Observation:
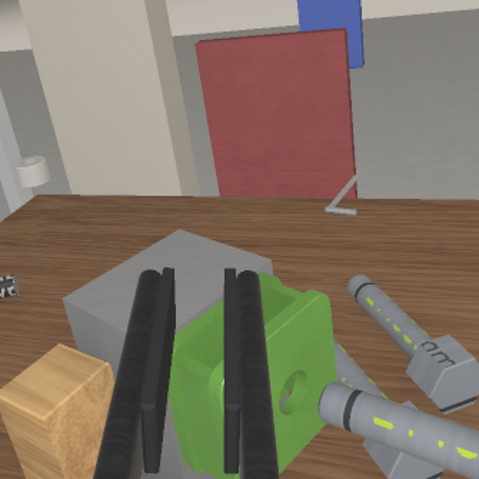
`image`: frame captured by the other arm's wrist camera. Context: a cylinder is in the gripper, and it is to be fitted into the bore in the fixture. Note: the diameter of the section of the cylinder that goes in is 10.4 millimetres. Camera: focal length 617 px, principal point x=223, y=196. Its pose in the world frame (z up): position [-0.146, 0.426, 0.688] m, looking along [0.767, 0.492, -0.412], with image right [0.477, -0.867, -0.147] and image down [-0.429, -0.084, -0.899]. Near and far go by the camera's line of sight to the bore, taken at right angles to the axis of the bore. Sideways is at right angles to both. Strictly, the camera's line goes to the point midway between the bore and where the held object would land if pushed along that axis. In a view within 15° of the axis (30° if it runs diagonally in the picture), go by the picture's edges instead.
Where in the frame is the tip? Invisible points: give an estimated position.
x=326, y=400

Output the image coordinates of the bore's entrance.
x=293, y=392

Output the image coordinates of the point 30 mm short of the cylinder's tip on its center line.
x=441, y=442

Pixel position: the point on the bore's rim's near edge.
x=282, y=387

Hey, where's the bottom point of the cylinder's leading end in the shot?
x=321, y=416

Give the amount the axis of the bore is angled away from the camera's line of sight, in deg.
60.1°

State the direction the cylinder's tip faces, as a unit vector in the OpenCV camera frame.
[-0.78, -0.12, 0.61]

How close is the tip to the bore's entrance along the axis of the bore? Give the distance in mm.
6.4 mm

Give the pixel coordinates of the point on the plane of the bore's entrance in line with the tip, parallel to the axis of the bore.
x=306, y=390

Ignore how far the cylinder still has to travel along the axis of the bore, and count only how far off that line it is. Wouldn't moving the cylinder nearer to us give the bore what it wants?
Yes

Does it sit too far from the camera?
Yes.

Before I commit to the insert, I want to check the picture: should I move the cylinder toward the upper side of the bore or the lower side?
Move it toward the lower side in the picture.

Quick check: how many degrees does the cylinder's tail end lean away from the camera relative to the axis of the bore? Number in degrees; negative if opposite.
2.5

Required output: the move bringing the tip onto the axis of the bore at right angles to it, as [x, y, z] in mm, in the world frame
[-4.9, 1.3, 3.1]

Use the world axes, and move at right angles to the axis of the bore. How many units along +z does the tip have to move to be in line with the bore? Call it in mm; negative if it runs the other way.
3.1

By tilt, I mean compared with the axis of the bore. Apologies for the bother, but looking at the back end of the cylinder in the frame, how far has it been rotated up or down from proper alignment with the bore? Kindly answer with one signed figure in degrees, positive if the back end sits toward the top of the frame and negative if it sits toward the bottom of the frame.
+5.6°

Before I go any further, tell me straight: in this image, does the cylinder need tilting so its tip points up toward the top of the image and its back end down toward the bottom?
Yes

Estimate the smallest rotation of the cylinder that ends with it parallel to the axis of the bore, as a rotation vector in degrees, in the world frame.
[2, 0, -6]

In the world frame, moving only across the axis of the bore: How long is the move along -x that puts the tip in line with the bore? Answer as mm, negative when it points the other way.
4.9

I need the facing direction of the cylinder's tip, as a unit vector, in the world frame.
[0.15, 0.99, -0.03]
